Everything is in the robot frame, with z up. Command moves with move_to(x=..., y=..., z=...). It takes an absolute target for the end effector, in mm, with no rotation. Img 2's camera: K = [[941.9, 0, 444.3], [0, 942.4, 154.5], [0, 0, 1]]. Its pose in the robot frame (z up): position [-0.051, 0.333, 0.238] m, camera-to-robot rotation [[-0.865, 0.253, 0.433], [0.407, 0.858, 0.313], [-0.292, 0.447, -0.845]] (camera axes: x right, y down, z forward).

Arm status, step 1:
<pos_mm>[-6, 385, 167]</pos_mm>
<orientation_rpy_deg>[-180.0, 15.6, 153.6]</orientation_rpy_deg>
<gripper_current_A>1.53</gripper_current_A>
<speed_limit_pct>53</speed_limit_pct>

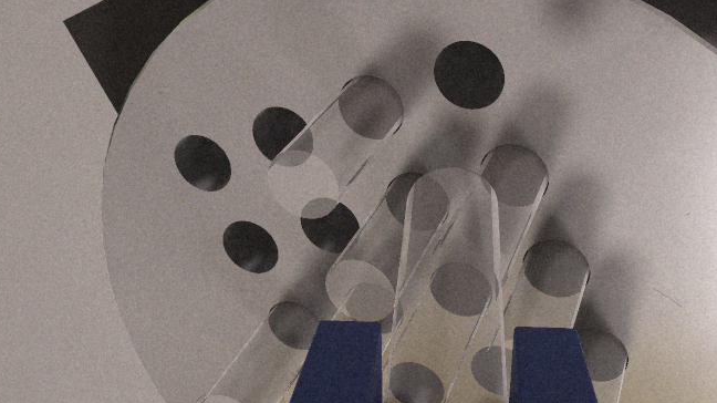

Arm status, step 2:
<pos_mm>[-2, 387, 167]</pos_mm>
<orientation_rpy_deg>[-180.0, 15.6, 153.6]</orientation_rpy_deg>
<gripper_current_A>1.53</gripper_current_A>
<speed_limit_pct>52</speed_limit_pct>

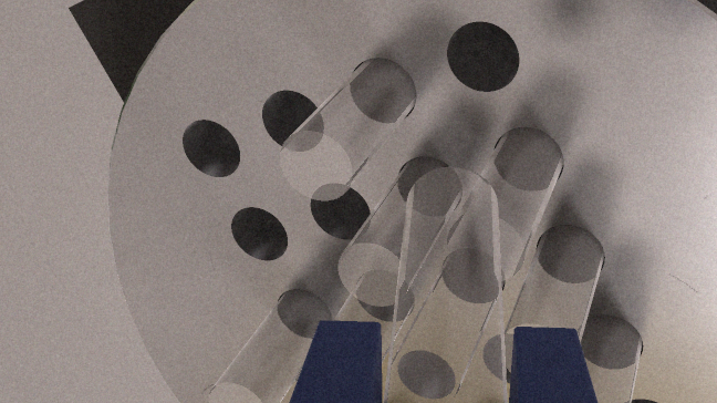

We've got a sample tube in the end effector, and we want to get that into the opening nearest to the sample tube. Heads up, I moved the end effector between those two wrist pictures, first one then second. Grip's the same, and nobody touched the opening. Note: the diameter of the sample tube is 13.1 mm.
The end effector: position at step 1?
[-6, 385, 167]
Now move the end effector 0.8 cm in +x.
move_to(x=6, y=387, z=167)
